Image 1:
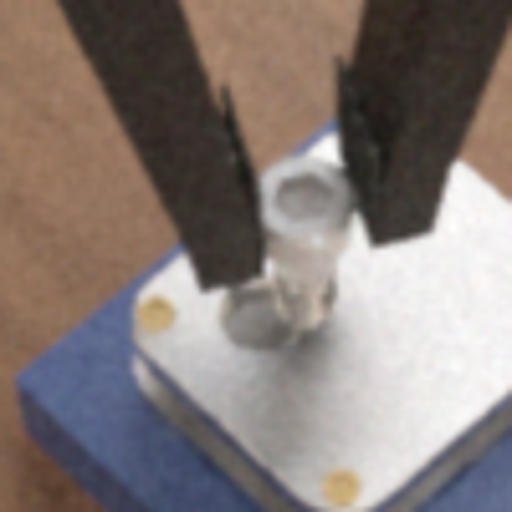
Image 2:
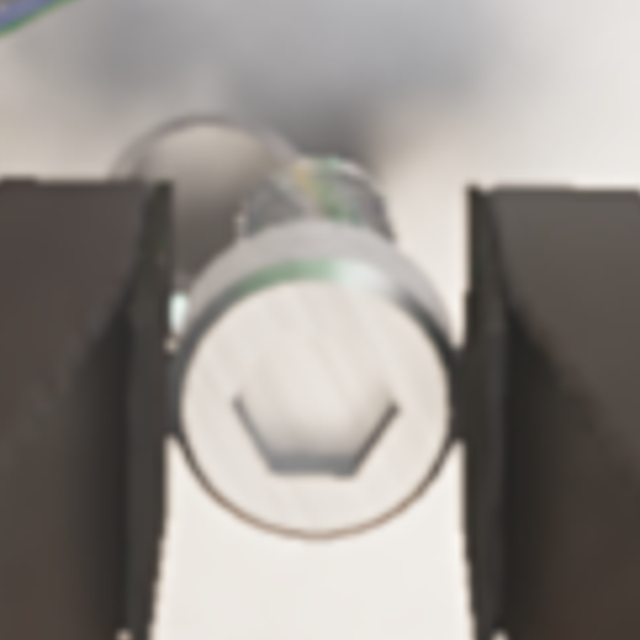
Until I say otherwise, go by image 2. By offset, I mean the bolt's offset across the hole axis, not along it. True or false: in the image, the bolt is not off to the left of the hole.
True
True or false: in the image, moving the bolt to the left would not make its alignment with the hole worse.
True
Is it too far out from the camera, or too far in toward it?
Too far out from the camera, 0.7 mm.
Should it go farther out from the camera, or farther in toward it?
Farther in toward the camera, 0.7 mm.
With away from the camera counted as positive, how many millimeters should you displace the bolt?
-0.7 mm
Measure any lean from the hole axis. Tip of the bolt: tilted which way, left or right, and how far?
2° to the right
